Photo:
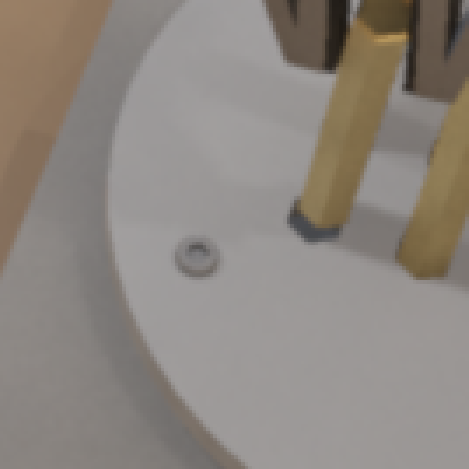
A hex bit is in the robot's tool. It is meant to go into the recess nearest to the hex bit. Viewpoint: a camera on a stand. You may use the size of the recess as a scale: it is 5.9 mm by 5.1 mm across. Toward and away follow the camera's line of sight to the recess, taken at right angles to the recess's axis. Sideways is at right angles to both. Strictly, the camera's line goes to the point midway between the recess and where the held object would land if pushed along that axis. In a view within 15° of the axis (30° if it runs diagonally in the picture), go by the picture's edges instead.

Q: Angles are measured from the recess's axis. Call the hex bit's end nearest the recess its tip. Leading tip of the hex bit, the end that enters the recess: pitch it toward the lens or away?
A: Toward the lens
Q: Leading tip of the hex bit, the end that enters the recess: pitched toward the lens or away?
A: Away
